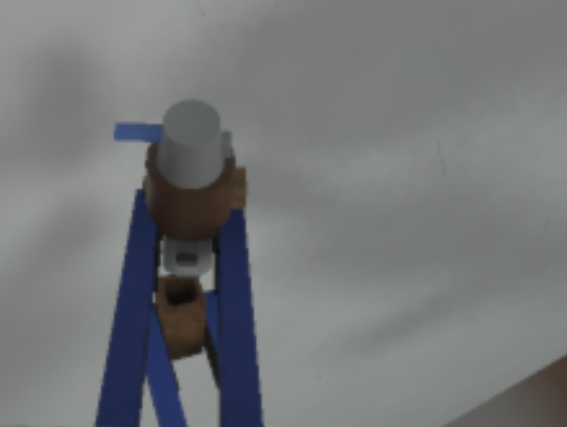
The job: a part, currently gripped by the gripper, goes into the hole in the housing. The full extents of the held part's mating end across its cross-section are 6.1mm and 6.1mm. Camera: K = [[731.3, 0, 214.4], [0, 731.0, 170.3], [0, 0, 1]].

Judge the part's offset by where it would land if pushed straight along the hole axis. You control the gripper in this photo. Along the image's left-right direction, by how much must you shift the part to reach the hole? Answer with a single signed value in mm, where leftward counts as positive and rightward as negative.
+1.2 mm
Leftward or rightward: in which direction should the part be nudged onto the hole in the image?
Leftward
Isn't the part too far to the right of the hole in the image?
Yes
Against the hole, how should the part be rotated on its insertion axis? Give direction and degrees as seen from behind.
Anticlockwise 19°
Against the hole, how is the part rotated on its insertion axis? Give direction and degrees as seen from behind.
Clockwise 19°
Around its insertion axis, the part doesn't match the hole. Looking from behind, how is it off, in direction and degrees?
Clockwise by 19°
